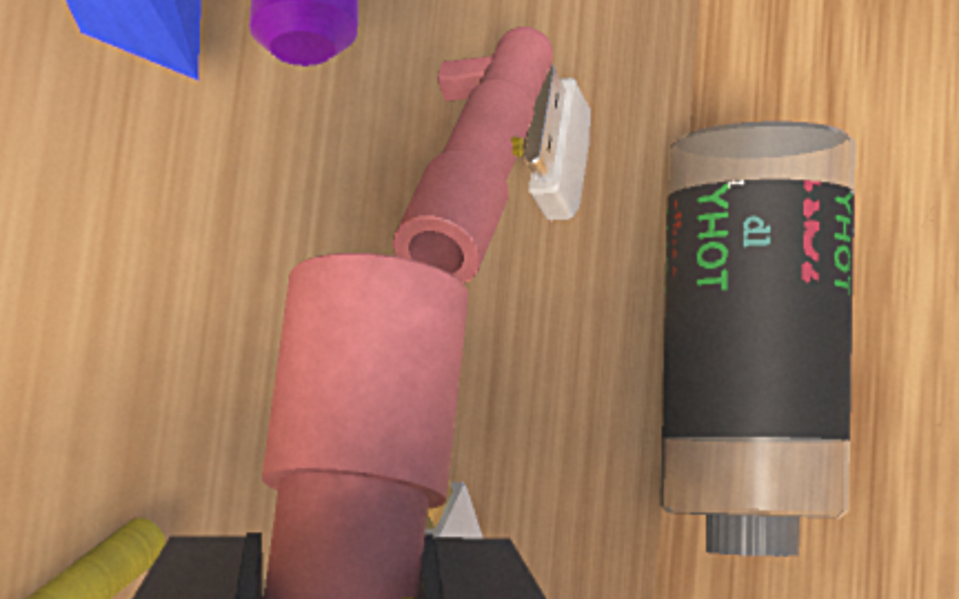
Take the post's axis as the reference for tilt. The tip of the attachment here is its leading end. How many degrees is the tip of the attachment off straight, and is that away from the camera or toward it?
3°, toward the camera
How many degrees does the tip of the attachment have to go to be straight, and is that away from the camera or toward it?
3°, away from the camera
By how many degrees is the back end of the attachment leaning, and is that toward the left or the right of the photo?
5°, toward the left.
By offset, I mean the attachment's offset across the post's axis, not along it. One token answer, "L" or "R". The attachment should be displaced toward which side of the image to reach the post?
L
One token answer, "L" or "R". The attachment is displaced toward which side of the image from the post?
R
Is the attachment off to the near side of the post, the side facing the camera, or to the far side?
far
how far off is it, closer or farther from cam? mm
farther, 9 mm
